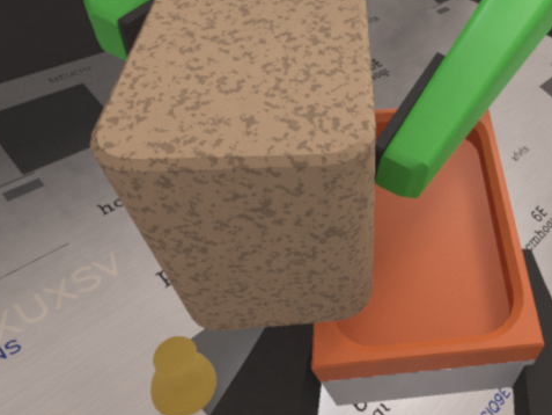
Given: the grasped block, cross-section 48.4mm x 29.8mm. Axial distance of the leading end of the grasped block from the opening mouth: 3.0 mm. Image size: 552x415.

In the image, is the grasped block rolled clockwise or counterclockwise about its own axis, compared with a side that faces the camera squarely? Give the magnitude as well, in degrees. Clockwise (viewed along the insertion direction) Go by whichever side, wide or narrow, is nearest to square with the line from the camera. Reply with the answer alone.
clockwise, 11.5°
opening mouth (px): (416, 209)
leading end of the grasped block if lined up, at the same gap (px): (415, 201)
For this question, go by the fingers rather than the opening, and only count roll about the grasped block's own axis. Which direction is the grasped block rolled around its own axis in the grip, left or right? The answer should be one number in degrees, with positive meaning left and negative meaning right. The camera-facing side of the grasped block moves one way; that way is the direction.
-29.3
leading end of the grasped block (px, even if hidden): (290, 207)
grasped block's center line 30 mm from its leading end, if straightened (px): (244, 96)
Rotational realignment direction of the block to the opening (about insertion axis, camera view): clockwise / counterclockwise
clockwise
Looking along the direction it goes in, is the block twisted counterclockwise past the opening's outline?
Yes.
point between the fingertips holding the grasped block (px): (247, 106)
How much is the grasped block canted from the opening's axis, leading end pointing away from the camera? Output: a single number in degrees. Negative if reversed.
-3.3
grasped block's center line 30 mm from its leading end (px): (267, 85)
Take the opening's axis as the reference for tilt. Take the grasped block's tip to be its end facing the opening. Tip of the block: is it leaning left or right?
Left.
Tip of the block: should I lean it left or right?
Right.
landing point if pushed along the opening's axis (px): (293, 215)
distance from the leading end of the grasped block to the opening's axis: 24 mm
